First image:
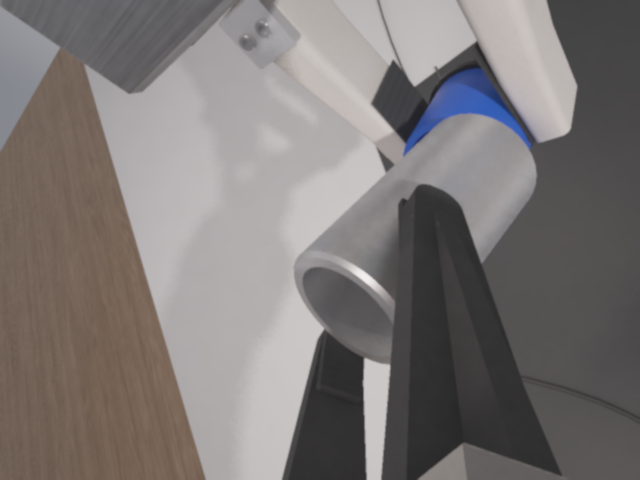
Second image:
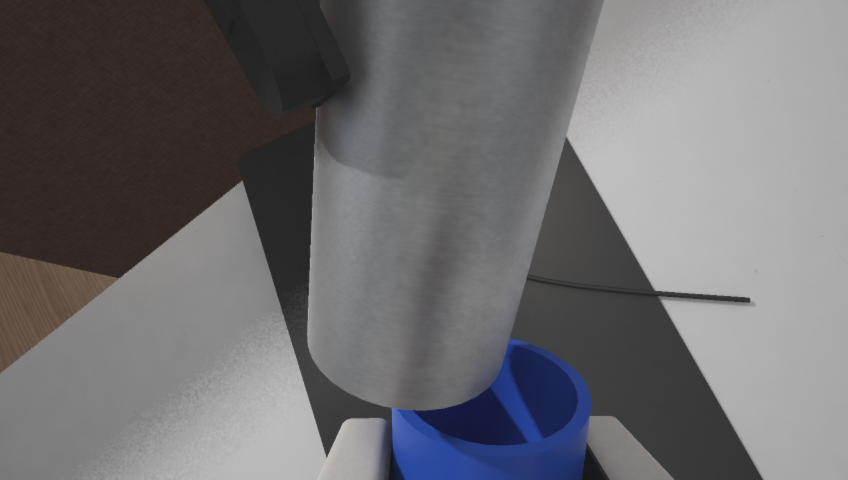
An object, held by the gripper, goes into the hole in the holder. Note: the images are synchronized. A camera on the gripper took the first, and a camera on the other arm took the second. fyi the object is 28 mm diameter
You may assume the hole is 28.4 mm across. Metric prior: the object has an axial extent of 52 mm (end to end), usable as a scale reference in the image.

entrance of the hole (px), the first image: (457, 169)
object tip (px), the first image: (476, 167)
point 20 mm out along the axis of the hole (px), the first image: (434, 217)
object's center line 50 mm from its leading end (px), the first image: (353, 306)
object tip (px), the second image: (407, 335)
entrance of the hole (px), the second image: (488, 383)
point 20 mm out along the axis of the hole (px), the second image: (493, 271)
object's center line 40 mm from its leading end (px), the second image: (454, 34)
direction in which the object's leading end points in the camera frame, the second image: [-0.14, 0.89, 0.43]
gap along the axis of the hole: 12.8 mm
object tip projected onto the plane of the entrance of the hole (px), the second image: (408, 409)
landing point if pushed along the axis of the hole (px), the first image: (490, 136)
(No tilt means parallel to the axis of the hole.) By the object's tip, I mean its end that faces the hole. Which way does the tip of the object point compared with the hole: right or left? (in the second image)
Left
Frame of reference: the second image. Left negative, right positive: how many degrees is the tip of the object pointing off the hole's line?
-8.7°
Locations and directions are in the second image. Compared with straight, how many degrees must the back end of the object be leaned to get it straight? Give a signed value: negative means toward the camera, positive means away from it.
+8.1°
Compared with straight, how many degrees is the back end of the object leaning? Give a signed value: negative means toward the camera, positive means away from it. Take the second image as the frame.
-8.1°
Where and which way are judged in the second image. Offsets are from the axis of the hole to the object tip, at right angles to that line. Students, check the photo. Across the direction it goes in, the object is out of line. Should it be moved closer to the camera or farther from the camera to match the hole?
Farther
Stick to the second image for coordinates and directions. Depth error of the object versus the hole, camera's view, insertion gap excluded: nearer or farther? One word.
nearer
